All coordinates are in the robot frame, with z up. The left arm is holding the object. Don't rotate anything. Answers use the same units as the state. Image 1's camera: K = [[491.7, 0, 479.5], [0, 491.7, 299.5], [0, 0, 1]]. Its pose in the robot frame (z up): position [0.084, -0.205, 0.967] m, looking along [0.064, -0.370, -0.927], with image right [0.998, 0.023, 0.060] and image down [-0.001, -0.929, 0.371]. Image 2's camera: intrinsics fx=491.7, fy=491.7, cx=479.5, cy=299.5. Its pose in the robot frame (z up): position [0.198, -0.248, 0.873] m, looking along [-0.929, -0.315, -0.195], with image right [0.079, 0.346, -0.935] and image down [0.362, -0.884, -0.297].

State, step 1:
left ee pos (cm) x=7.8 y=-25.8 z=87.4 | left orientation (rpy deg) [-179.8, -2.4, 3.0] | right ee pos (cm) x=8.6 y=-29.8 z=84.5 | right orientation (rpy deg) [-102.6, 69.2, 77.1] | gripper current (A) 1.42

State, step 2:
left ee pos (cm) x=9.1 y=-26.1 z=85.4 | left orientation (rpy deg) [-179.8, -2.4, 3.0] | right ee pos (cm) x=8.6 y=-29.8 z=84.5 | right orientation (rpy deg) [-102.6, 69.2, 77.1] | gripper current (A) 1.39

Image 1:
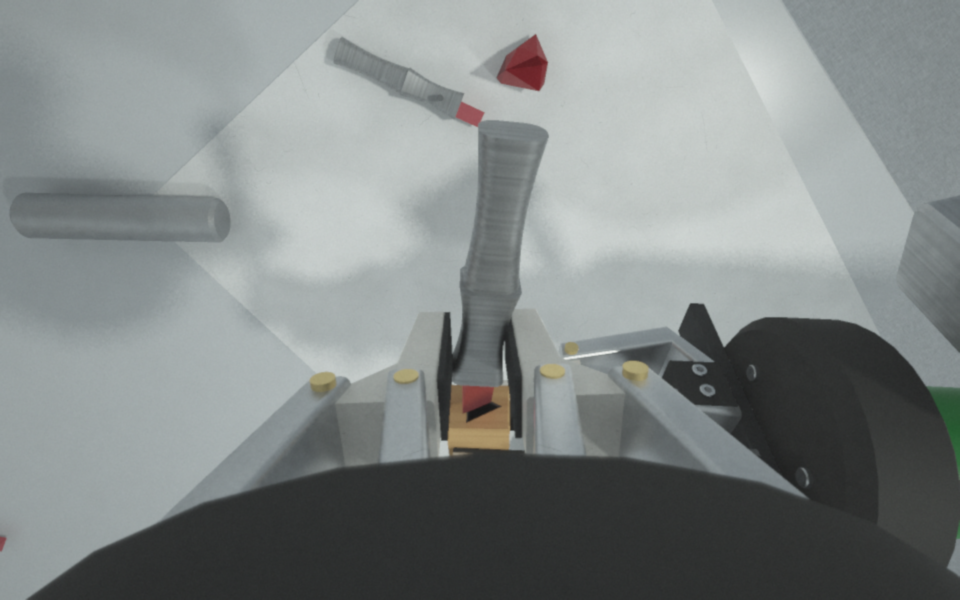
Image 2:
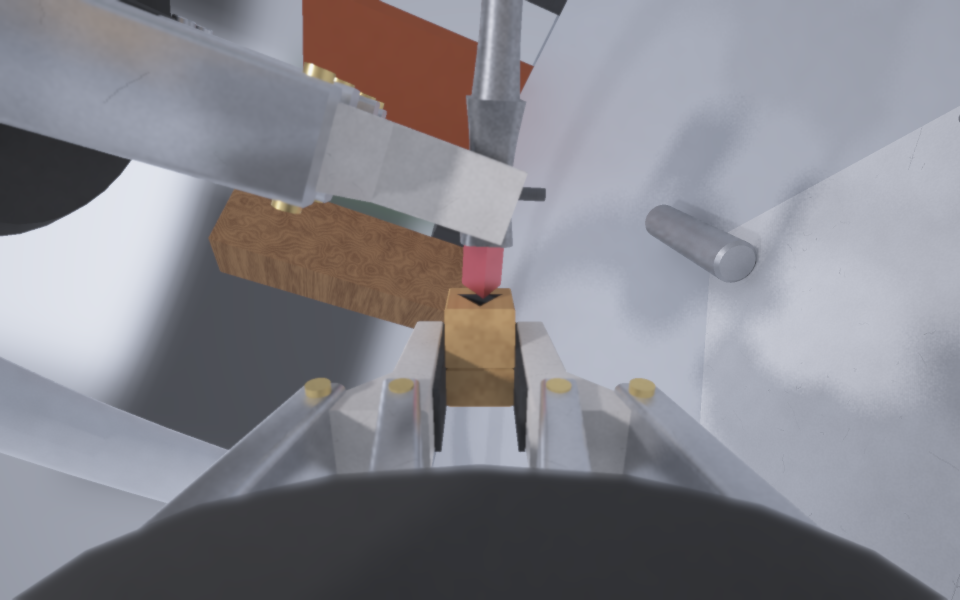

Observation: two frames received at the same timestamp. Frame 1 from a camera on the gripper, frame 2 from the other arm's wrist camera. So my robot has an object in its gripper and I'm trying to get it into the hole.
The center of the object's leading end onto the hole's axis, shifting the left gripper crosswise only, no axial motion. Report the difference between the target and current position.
x=0.2 y=0.0 z=0.1
